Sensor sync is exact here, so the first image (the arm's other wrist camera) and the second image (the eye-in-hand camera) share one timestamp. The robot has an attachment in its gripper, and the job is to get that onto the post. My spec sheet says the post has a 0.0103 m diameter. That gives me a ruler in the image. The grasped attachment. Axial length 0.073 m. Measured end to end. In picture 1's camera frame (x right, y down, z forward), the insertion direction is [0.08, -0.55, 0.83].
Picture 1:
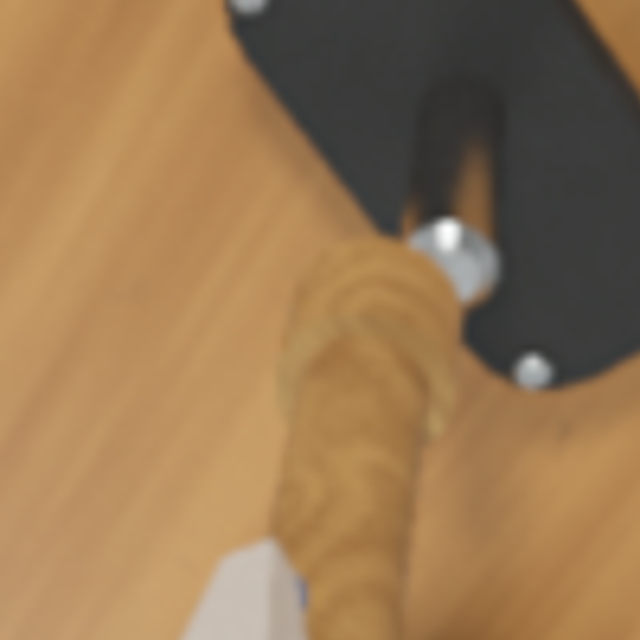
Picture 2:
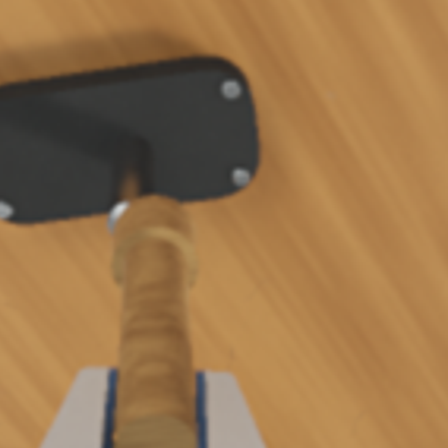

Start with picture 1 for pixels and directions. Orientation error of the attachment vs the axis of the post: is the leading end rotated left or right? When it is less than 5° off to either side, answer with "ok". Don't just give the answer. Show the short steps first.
Leading end at [376, 311]
50 mm back along its center line: [326, 621]
If it were straight, that would be at [335, 614]
The difference has a component of 8.8 px left
At about 12.29 px/mm, that's 8.8 / 12.29 = 0.7 mm
Its rear end leans asin(0.7 / 50) = 1° that way, so its leading end points right
Answer: ok
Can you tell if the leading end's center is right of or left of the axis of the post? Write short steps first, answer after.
Leading end at [376, 311], post at [447, 275]
Gap along the axis ≈ 12.1 mm
Pushed straight on, it lands at [384, 254]
Its miss has a component of 64.8 px left
Scale that way ≈ 9.65 px/mm
Offset = 64.8 / 9.65 = 6.7 mm
Answer: left
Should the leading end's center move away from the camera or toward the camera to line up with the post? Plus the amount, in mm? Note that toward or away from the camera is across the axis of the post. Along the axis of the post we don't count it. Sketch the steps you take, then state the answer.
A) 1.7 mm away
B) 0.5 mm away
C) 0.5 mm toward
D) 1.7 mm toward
Picture 1: leading end at [376, 311], post at [447, 275]
Picture 2: leading end at [155, 233], post at [131, 228]
Let g be the gap along the axis, d the offset away from picture 1's camera, and s the offset to the right in picture 1
s ≈ -6.7 mm
In picture 1 it looks 4.1 mm out along the axis: 0.48 g + 0.88 d + 0.03 s = 4.1
In picture 2 it looks 1.0 mm out along the axis: 0.45 g - 0.44 d + 0.77 s = 1.0
Solving: g = 12.0 mm, d = -1.7 mm
Answer: A
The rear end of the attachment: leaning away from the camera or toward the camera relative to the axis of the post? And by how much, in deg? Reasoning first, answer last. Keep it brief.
If it were straight, the attachment would be seen about 30° from end-on
It's seen about 31° from end-on
Its rear end leans 31 - 30 = 1° away from the camera, so its leading end points toward the camera
Answer: away, 1°
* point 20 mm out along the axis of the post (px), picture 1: [438, 375]
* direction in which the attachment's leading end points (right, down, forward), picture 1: [0.10, -0.56, 0.82]
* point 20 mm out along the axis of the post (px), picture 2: [130, 273]
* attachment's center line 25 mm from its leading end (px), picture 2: [155, 292]
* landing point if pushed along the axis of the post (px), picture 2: [154, 207]
